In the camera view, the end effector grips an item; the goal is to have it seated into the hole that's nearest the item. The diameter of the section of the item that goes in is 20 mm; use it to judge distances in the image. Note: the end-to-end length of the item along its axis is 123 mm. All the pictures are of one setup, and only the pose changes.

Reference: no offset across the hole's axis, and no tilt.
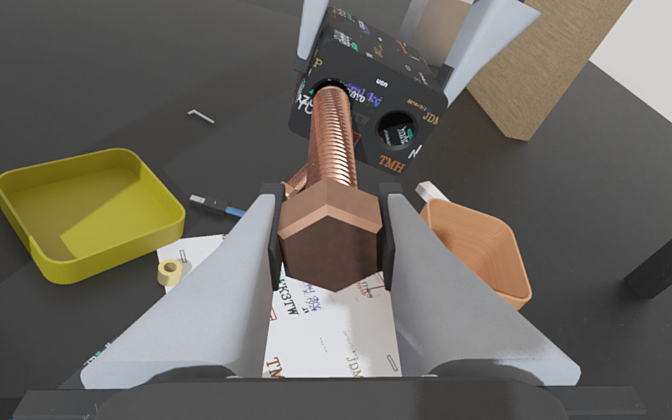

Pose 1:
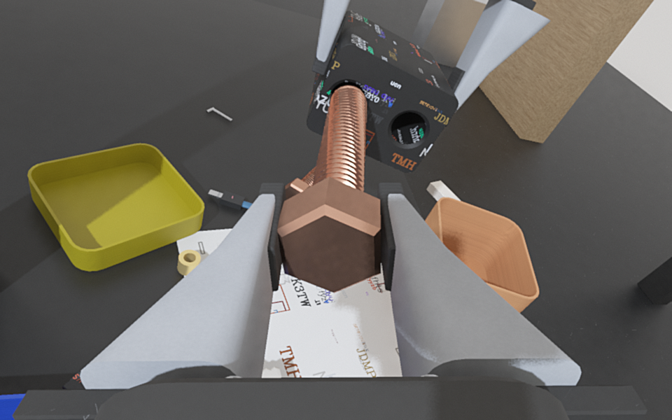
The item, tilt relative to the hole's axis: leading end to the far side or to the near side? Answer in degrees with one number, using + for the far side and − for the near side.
0

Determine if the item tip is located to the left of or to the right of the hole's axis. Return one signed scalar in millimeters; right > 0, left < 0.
0.6
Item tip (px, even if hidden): (348, 102)

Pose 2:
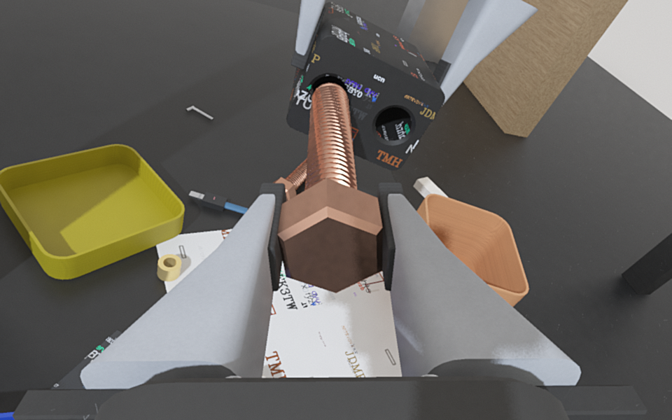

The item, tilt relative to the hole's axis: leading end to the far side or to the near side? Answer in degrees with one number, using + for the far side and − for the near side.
-1

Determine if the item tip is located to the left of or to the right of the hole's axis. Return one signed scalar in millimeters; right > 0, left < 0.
0.5
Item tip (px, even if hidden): (329, 100)
